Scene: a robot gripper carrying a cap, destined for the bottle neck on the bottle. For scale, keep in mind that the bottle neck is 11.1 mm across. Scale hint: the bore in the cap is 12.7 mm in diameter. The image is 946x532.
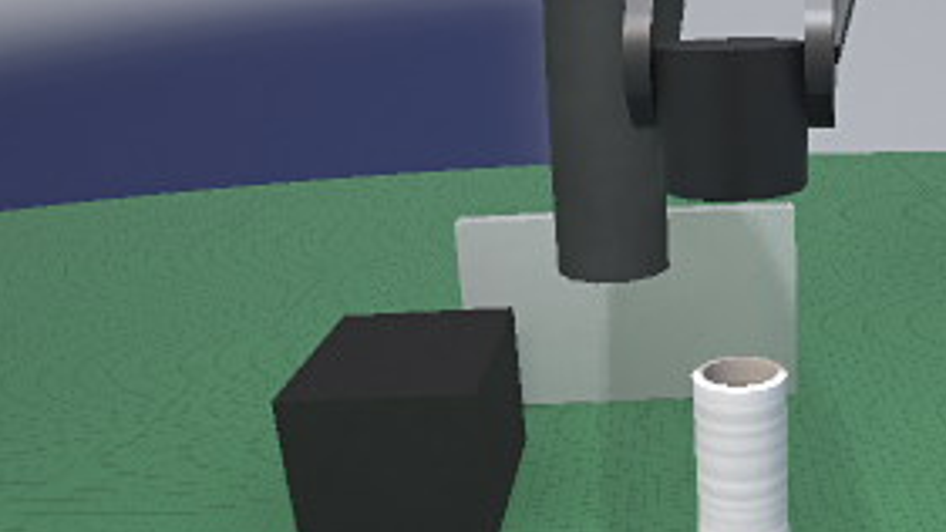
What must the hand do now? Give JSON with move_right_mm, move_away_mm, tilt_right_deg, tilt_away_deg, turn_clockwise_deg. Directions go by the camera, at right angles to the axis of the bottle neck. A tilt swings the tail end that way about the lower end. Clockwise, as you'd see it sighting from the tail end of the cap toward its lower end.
{"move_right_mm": 0.0, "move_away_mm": 0.0, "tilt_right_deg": 0, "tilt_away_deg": 0, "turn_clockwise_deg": 0}
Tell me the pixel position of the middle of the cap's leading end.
[734, 186]
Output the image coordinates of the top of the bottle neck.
[739, 372]
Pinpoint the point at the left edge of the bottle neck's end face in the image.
[692, 373]
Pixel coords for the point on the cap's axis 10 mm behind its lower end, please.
[731, 97]
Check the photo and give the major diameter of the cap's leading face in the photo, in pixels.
148
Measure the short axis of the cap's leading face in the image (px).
30
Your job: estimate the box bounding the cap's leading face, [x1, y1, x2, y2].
[660, 172, 808, 202]
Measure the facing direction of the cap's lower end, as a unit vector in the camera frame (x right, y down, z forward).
[0.03, 0.94, 0.35]
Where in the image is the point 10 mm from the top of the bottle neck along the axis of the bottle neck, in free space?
[737, 291]
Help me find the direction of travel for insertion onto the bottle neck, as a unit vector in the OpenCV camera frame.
[0.03, 0.94, 0.35]
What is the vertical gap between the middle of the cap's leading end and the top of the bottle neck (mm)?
22.3
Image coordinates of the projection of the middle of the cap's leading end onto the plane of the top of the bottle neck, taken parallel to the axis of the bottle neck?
[739, 372]
